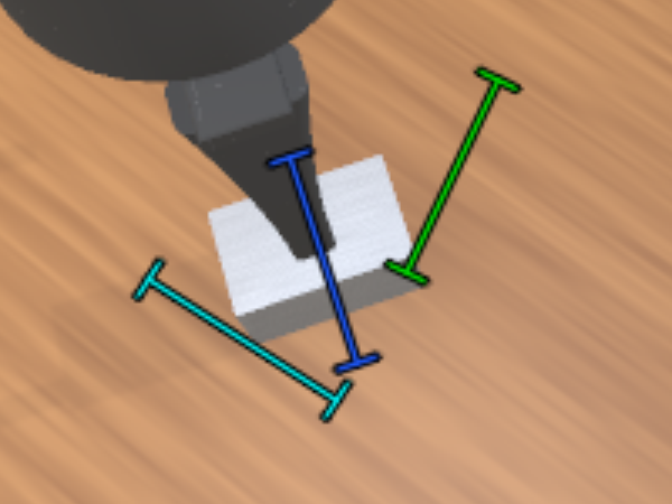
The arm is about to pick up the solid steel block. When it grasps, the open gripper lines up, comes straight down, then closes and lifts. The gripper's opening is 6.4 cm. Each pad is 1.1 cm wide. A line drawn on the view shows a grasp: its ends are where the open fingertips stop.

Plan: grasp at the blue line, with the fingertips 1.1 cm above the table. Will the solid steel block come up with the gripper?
Yes.
